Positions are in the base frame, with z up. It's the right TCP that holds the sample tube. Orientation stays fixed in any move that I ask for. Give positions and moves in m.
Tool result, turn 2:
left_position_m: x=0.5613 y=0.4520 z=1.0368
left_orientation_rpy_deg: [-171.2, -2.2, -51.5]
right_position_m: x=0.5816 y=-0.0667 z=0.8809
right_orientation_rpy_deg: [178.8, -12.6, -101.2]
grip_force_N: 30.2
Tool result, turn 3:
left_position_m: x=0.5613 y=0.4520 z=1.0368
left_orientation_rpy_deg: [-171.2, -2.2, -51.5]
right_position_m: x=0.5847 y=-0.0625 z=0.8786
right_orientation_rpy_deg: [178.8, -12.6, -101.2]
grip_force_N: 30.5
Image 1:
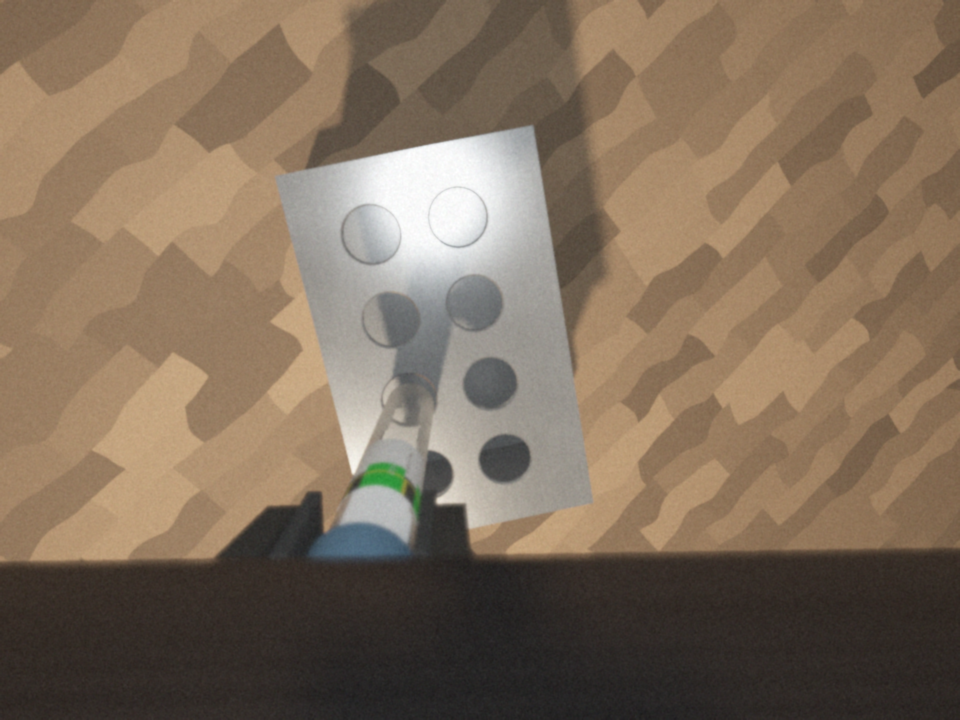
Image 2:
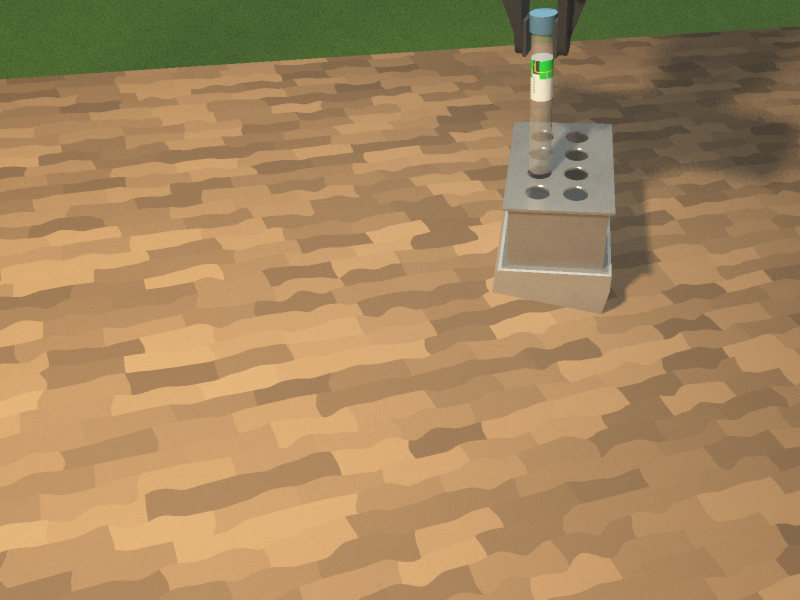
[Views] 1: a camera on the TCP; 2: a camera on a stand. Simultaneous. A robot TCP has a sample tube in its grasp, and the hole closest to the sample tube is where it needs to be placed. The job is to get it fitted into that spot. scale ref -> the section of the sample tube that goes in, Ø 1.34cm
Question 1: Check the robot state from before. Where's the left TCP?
x=0.5613 y=0.4520 z=1.0368
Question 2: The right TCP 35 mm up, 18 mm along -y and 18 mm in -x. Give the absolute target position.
x=0.5667 y=-0.0805 z=0.9136
